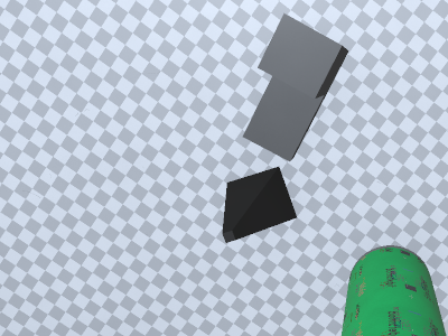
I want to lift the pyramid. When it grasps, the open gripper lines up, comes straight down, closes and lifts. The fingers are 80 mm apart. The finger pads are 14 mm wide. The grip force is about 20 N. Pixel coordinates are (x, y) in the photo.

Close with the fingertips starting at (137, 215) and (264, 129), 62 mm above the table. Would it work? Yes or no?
No
